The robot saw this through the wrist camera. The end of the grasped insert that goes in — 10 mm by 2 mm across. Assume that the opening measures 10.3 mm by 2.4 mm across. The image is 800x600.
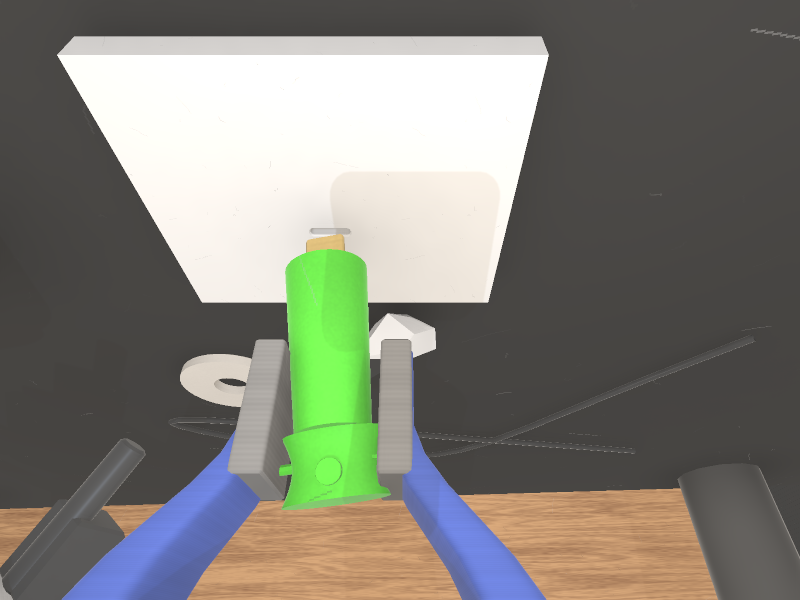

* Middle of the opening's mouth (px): (330, 232)
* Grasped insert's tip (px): (325, 239)
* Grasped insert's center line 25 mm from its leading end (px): (328, 324)
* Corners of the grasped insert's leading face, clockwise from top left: (306, 239), (342, 233), (343, 238), (308, 244)
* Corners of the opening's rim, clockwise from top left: (309, 229), (349, 229), (350, 235), (311, 235)
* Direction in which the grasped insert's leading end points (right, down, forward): [-0.12, -0.86, 0.49]
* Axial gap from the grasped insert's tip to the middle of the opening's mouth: 1.7 mm
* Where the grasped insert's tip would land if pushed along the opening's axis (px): (325, 234)
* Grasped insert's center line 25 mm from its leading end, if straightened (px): (313, 317)
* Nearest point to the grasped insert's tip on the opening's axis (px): (329, 237)
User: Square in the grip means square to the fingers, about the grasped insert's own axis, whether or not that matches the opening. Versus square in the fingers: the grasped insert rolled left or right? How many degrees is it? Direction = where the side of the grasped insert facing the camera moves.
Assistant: Left, 7.3°
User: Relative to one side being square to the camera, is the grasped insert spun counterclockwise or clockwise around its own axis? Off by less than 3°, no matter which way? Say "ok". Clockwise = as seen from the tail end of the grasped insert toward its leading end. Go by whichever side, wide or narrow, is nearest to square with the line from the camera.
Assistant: Counterclockwise
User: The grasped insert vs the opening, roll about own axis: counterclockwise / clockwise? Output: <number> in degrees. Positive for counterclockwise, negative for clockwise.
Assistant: 7.7
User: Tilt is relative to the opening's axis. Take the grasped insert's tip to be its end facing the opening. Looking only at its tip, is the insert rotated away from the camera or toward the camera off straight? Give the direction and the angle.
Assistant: Toward the camera, 5.1°
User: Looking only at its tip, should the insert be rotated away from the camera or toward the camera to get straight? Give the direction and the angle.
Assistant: Away from the camera, 5.1°
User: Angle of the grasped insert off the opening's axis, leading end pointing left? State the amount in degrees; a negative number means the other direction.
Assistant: 8.1
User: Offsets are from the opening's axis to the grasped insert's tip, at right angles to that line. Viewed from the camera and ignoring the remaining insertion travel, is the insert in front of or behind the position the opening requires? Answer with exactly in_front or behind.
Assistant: behind
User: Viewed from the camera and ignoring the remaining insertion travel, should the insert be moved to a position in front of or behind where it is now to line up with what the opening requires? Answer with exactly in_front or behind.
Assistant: in_front
